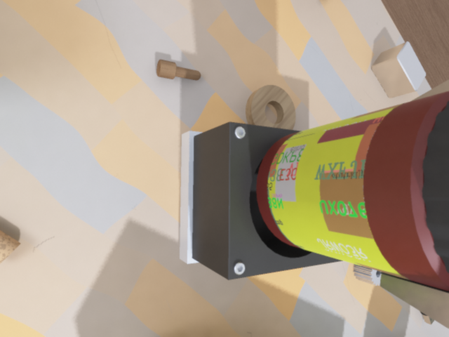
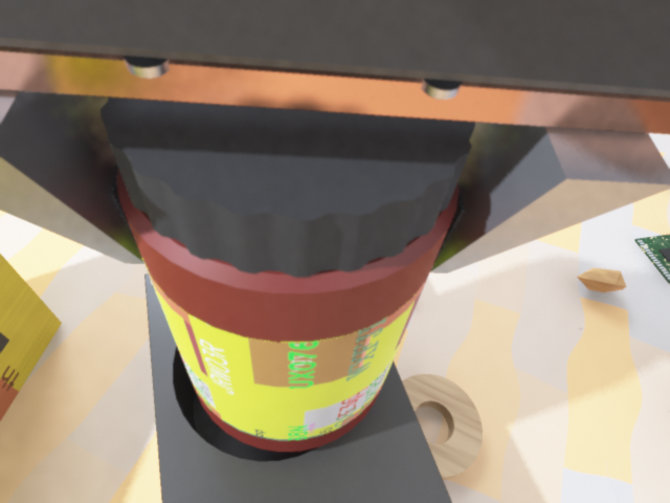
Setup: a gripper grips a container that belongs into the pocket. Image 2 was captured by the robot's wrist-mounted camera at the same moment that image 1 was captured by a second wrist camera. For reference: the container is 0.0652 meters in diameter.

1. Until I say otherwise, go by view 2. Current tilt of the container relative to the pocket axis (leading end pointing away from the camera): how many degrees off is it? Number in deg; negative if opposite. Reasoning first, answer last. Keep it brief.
If it were straight, the container would be seen about 23° from end-on
It's seen about 27° from end-on
Its rear end leans 27 - 23 = 4° away from the camera, so its leading end points toward the camera
So: -4
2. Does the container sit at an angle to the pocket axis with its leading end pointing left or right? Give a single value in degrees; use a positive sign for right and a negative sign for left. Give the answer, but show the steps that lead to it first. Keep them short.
Leading end at [291, 352]
50 mm back along its center line: [292, 261]
If it were straight, that would be at [294, 271]
The difference has a component of 1.5 px left
At about 3.97 px/mm, that's 1.5 / 3.97 = 0.4 mm
Its rear end leans asin(0.4 / 50) = 0° that way
So: 0
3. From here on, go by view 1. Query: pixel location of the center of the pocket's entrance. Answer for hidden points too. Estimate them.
[297, 199]
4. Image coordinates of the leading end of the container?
[303, 189]
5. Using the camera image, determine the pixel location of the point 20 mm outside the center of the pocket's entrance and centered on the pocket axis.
[324, 200]
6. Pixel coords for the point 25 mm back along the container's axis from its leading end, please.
[336, 189]
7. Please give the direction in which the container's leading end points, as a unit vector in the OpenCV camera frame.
[-0.42, 0.06, 0.91]
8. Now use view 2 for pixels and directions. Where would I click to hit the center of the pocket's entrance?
[273, 356]
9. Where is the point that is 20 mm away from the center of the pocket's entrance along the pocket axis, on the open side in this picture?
[272, 330]
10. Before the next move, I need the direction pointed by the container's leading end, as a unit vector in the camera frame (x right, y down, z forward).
[-0.09, 0.65, 0.76]
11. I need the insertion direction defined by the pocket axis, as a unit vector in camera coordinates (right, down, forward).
[-0.10, 0.60, 0.80]
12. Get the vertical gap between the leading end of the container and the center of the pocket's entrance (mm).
2.9
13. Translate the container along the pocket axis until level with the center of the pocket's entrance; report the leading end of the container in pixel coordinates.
[290, 356]
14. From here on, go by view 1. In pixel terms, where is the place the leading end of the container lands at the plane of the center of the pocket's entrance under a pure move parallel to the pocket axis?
[299, 189]
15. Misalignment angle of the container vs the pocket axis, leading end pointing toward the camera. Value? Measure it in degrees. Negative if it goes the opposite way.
-4
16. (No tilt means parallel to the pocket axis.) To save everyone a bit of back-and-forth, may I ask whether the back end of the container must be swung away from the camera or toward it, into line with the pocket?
Away
